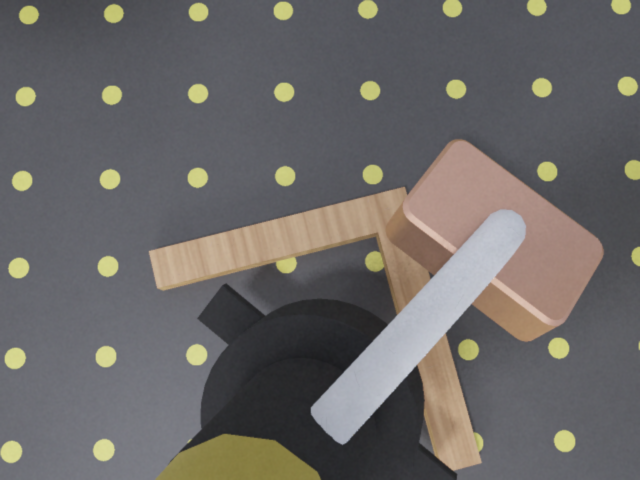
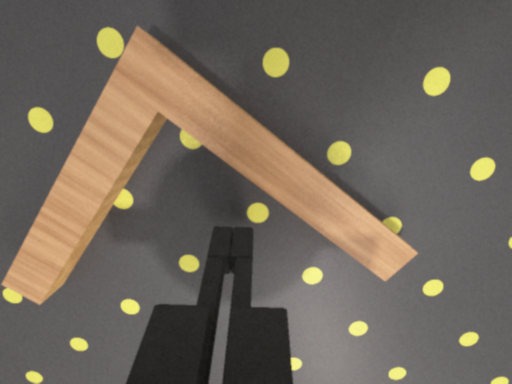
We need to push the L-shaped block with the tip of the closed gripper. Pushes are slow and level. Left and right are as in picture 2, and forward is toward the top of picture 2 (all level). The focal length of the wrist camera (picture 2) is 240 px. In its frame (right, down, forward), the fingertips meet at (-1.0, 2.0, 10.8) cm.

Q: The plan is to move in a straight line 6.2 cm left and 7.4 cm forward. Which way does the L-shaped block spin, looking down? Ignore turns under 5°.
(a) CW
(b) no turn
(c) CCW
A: b

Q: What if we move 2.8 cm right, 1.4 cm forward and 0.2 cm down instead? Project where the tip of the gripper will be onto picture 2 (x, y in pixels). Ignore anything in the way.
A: (296, 205)
